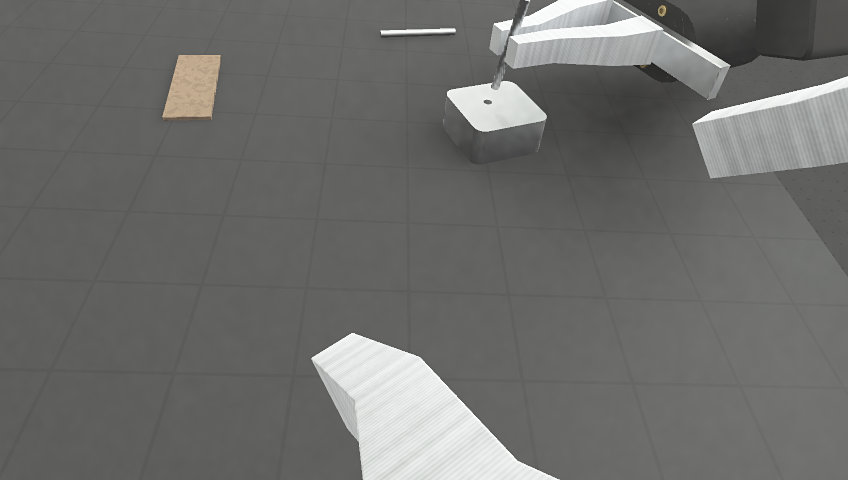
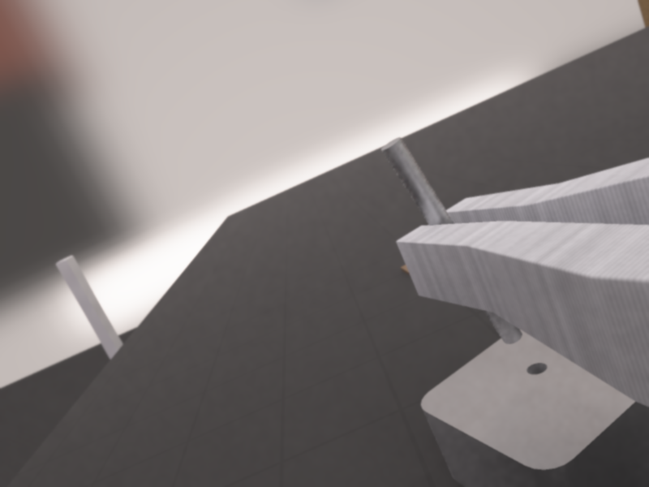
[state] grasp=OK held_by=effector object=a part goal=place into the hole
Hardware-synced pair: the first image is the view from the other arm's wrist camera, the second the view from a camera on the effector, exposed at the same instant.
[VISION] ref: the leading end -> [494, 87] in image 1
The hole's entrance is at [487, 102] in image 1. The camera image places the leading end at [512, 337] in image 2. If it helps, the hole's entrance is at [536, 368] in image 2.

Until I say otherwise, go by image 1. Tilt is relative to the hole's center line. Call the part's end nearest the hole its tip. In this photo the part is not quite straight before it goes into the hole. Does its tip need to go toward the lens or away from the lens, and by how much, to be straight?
Toward the lens, 10°

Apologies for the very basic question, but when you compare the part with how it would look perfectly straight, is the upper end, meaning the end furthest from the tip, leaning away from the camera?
No

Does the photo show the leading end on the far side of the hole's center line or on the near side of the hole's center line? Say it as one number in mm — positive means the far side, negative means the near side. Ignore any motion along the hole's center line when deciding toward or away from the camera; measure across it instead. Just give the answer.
-2.5

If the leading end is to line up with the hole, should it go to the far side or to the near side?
Far side

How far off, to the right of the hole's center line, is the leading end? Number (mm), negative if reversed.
2.3

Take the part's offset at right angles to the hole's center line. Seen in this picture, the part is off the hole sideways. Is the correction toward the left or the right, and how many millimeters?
Toward the left, 2.3 mm
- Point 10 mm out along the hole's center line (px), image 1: [490, 84]
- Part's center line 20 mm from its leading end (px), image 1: [506, 54]
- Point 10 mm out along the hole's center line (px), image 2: [522, 329]
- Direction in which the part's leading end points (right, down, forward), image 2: [0.56, 0.78, 0.28]
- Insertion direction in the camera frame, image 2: [0.40, 0.89, 0.20]
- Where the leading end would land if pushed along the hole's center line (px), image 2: [528, 377]
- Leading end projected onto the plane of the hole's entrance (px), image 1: [491, 105]

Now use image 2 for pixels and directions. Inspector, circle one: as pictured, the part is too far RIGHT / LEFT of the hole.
Left

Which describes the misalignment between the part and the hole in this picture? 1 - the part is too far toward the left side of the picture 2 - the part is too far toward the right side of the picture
1
